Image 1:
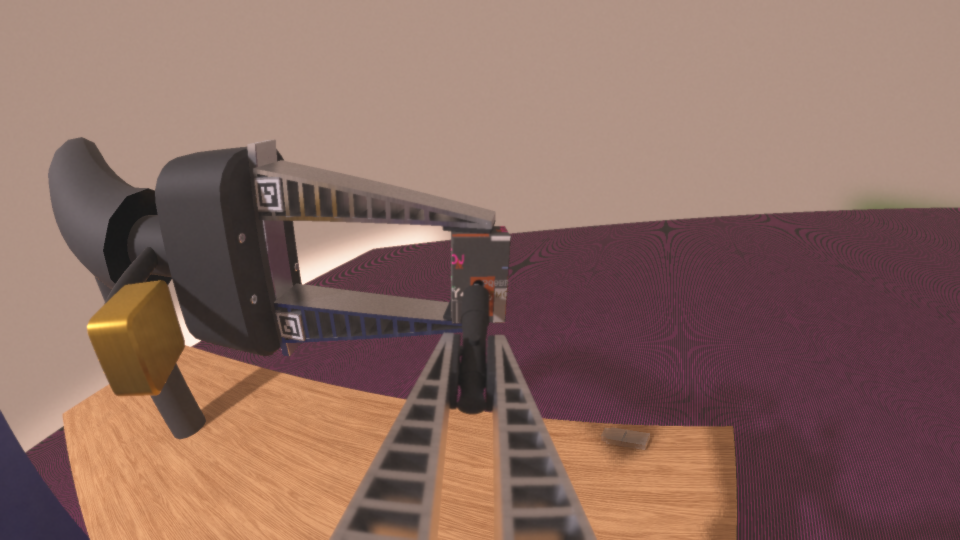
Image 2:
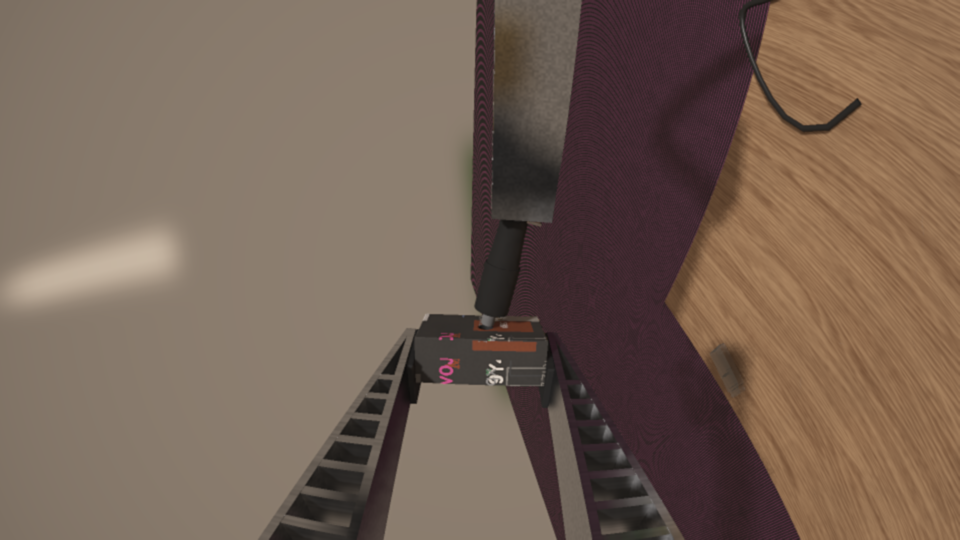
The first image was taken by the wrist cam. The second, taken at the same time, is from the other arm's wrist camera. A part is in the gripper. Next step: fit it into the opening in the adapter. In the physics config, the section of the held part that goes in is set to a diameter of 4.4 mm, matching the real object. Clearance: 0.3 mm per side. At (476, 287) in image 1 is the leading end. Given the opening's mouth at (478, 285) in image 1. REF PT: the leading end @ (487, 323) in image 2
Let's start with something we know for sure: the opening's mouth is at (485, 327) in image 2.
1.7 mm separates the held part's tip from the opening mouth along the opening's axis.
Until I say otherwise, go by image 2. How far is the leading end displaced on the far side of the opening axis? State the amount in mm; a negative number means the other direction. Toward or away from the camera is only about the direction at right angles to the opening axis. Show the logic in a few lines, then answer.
Image 2: leading end at (487, 323), opening at (485, 327)
Image 1: leading end at (476, 287), opening at (478, 285)
Let g be the gap along the axis, d the offset away from image 2's camera, and s the offset to the right in image 2
s ≈ 0.6 mm
In image 2 it looks 1.2 mm out along the axis: 0.94 g + 0.34 d = 1.2
In image 1 it looks -1.2 mm across the axis (right is positive): 0.97 d - 0.24 s = -1.2
Solving: g = 1.7 mm, d = -1.1 mm
=> -1.1
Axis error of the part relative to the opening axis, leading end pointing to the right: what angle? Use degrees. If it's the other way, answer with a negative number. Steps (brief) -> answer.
Leading end at (487, 323)
30 mm back along its center line: (509, 238)
If it were straight, that would be at (490, 233)
The difference has a component of 19.5 px to the right
At about 3.19 px/mm, that's 19.5 / 3.19 = 6.1 mm
Its rear end leans asin(6.1 / 30) = 12° that way, so its leading end points to the left
=> -12
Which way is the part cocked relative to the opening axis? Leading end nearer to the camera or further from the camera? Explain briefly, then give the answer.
If it were straight, the part would be seen about 71° from end-on
It's seen about 65° from end-on
Its rear end leans 71 - 65 = 6° nearer to the camera, so its leading end points further from the camera
=> further
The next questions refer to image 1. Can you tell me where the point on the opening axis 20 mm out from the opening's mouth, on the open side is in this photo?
(483, 306)
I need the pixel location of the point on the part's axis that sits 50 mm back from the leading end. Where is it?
(472, 376)
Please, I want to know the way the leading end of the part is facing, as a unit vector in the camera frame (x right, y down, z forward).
[0.02, -0.58, 0.81]
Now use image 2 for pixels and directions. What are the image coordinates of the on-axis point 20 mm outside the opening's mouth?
(487, 269)
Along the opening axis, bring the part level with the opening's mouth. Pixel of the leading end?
(487, 328)
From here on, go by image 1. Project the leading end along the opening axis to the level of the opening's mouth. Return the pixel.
(476, 286)
